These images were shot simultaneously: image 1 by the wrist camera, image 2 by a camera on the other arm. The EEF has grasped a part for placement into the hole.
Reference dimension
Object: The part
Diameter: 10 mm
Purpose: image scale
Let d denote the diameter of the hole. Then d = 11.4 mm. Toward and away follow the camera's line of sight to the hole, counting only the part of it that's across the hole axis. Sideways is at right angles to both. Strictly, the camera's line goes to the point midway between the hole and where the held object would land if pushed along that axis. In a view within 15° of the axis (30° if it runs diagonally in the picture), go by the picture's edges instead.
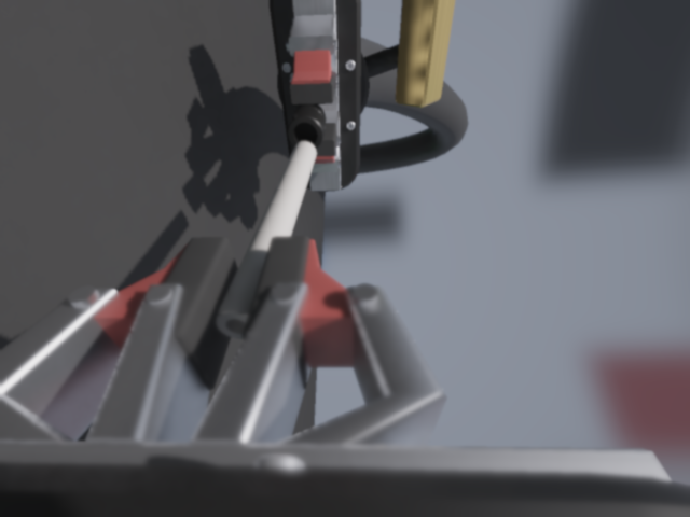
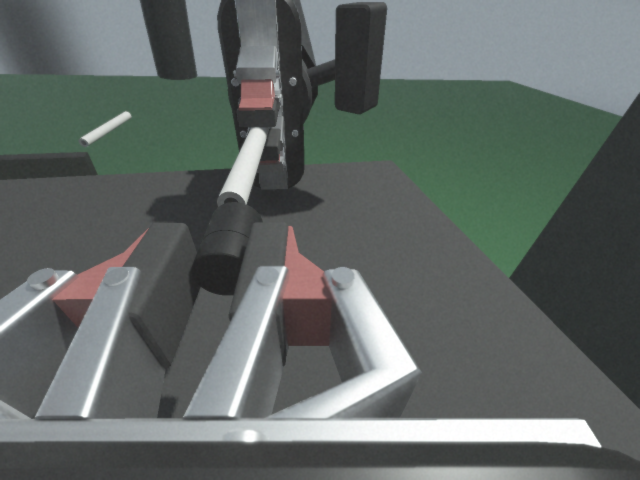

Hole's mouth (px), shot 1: [305, 135]
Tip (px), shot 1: [305, 152]
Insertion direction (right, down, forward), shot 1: [0.02, -0.66, 0.75]
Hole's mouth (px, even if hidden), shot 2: [238, 222]
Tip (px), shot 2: [231, 204]
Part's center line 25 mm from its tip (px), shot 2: [242, 174]
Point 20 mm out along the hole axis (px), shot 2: [246, 191]
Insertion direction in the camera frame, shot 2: [0.03, 0.65, -0.76]
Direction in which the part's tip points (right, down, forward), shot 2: [0.03, 0.61, -0.79]
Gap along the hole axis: 10.7 mm
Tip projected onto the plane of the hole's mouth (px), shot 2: [225, 222]
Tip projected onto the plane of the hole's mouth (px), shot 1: [307, 143]
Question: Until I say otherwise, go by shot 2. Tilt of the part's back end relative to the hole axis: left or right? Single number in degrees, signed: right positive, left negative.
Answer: 1.3
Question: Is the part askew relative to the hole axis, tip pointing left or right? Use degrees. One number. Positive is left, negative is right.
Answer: 1.3
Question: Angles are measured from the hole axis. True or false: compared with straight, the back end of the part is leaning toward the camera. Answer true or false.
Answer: false
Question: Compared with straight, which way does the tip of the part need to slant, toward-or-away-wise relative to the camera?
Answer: Away from the camera
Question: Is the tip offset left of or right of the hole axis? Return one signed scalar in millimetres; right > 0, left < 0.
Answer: -3.8
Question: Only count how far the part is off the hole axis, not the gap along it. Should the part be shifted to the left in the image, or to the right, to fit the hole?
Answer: It should be shifted to the right.
